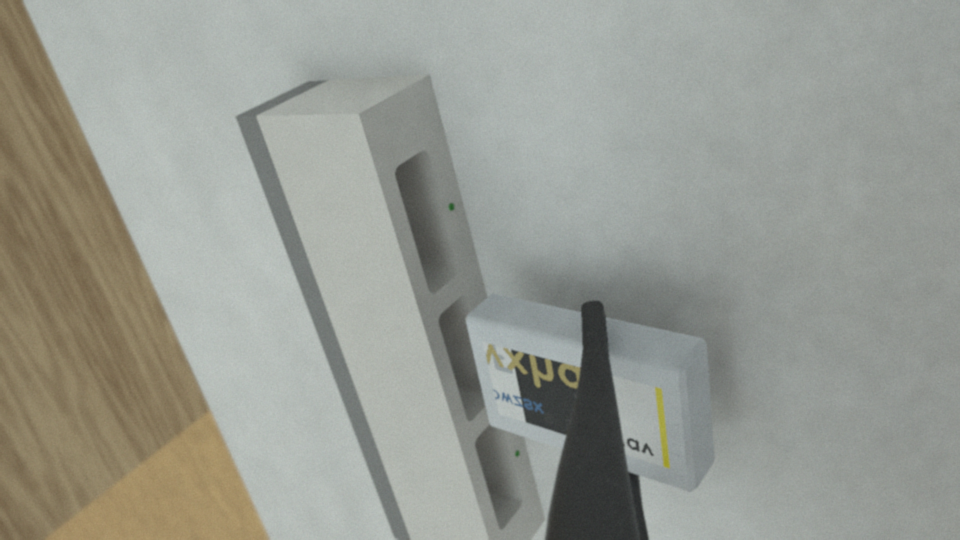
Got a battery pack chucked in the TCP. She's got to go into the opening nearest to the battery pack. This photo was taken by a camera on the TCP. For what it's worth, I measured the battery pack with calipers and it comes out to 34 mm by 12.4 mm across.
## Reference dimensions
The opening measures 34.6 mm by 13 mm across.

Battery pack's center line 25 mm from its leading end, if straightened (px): (576, 377)
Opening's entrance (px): (467, 359)
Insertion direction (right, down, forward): [-0.80, -0.10, 0.59]
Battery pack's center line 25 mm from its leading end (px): (574, 383)
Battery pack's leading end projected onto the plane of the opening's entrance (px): (450, 352)
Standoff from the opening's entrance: 13 mm
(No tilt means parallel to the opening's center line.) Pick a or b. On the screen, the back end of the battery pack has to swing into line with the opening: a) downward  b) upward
b
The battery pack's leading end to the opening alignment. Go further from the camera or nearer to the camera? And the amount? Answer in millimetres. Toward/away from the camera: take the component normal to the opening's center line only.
Further, 8 mm
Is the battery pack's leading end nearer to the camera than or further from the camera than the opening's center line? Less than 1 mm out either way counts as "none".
Nearer
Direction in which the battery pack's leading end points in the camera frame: [-0.79, -0.15, 0.60]
